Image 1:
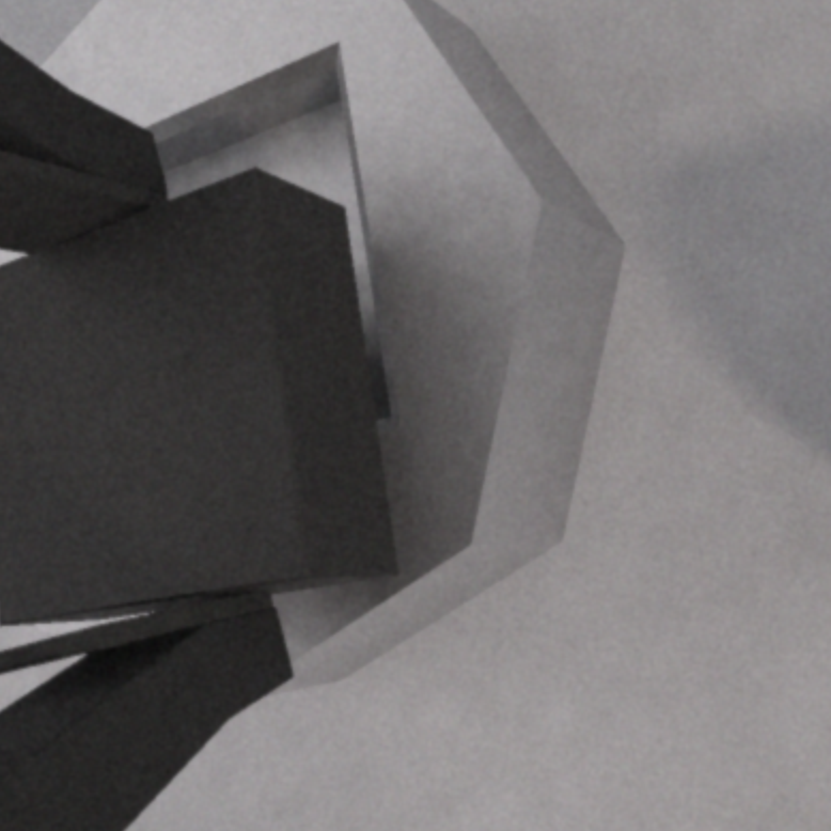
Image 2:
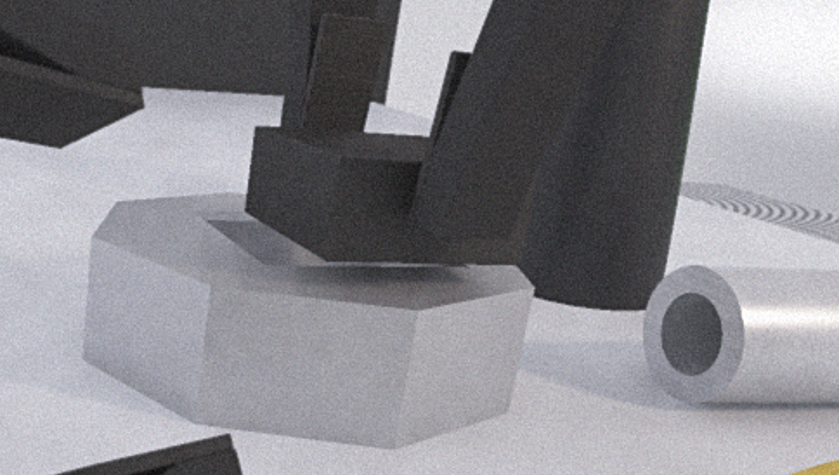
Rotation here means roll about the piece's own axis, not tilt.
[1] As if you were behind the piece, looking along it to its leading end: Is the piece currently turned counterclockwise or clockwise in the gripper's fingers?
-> clockwise
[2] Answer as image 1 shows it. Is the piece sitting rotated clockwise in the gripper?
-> yes
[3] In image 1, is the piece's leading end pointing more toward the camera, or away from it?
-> away
